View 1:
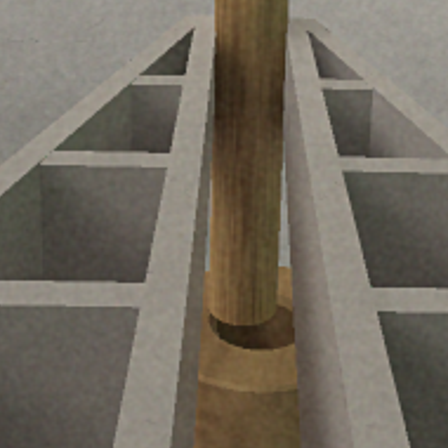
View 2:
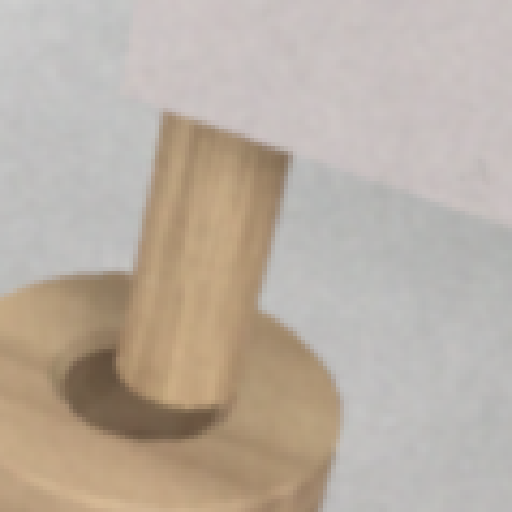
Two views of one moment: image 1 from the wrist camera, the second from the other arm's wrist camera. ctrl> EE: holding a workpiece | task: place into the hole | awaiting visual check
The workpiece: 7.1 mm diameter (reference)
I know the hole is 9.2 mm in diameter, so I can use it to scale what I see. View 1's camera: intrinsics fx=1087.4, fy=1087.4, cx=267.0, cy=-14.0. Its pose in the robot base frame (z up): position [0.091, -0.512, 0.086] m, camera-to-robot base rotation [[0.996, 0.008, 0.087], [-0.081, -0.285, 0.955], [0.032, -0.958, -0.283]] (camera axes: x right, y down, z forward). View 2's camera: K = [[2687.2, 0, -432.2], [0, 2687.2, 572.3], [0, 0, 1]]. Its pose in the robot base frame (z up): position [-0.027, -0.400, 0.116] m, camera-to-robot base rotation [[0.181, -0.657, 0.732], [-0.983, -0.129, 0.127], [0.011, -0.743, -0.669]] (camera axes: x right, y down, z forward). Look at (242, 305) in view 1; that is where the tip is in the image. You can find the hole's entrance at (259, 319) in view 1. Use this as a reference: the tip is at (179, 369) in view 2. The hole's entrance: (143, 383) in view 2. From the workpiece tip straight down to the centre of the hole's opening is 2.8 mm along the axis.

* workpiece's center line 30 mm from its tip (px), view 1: (251, 30)
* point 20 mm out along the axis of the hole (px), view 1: (265, 146)
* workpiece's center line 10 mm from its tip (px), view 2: (209, 223)
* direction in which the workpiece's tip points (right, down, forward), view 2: [-0.01, 0.74, 0.67]
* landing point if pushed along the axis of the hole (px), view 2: (171, 407)
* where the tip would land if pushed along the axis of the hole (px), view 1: (242, 329)

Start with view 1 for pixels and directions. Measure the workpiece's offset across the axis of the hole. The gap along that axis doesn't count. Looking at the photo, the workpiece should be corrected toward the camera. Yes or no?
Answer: No

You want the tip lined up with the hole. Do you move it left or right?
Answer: right
